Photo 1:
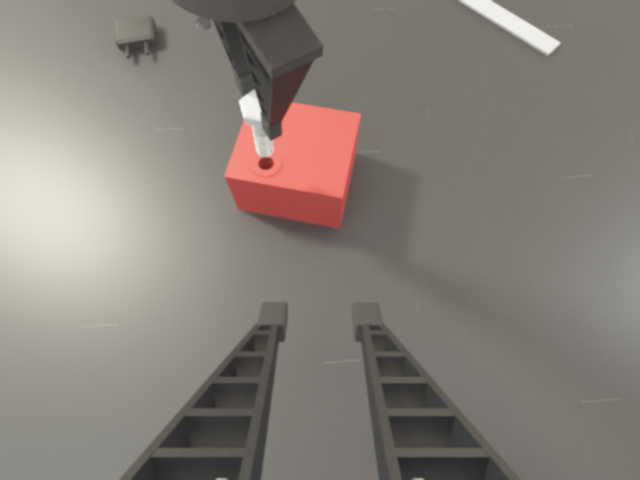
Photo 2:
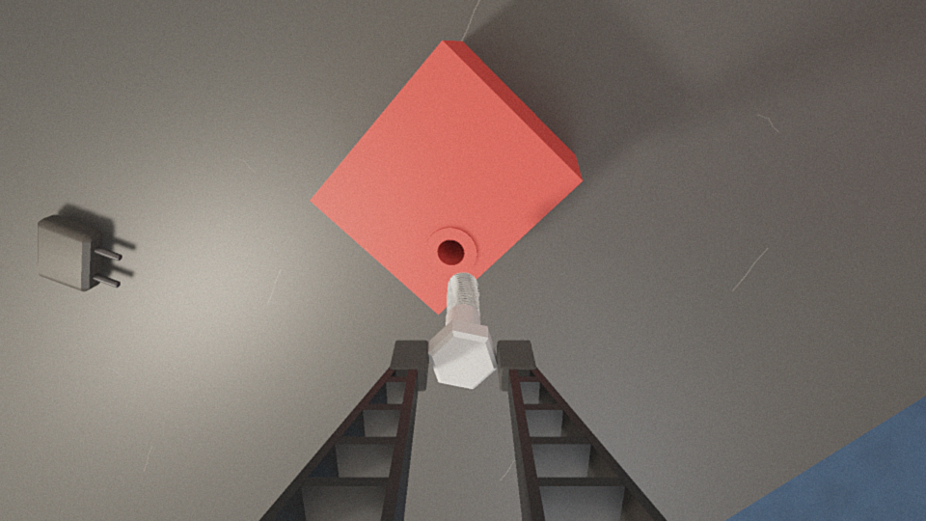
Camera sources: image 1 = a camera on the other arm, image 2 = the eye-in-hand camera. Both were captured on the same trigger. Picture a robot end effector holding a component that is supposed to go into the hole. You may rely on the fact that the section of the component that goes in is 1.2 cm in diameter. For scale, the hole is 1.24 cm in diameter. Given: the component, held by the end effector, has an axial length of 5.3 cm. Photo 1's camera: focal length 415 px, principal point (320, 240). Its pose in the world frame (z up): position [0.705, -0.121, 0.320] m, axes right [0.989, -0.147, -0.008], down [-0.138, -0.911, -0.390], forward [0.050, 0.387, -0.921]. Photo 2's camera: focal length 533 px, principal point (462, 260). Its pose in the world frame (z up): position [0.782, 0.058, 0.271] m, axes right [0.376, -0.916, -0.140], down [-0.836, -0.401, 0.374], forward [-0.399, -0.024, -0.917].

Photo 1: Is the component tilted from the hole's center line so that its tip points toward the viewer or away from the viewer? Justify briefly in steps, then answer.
If it were straight, the component would be seen about 36° from end-on
It's seen about 28° from end-on
Its back end leans 36 - 28 = 8° toward the viewer, so its tip points away from the viewer
So: away
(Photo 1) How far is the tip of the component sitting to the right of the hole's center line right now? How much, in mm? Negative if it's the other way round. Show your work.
Tip at (265, 149), hole at (266, 163)
Gap along the axis ≈ 30.3 mm
Pushed straight in, it lands at (270, 173)
Its miss has a component of 2.0 px to the right
Scale that way ≈ 1.34 px/mm
Offset = 2.0 / 1.34 = 1.5 mm
So: +1.5
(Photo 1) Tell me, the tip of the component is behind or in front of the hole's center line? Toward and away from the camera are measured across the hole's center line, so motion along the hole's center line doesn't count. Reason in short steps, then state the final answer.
Photo 1: tip at (265, 149), hole at (266, 163)
Photo 2: tip at (463, 285), hole at (450, 252)
Let g be the gap along the axis, d the offset away from photo 1's camera, and s the offset to the right in photo 1
s ≈ 1.5 mm
In photo 1 it looks 9.0 mm out along the axis: 0.56 g + 0.83 d = 9.0
In photo 2 it looks 9.5 mm across the axis (right is positive): -1.0 d - 0.1 s = 9.5
Solving: g = 30.4 mm, d = -9.6 mm
So: in front
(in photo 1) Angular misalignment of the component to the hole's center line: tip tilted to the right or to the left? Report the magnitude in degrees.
left, 2°
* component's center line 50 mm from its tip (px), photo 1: (258, 107)
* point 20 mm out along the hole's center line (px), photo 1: (262, 147)
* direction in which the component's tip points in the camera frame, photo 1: [-0.05, 0.27, 0.96]
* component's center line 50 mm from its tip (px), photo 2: (463, 357)
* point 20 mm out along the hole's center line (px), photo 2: (443, 270)
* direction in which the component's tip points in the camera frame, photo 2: [0.00, -0.39, 0.92]
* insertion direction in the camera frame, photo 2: [0.14, -0.37, 0.92]
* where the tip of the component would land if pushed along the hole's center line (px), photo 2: (472, 256)
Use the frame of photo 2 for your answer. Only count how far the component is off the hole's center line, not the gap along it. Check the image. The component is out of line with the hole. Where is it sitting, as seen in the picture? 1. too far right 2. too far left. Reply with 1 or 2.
1
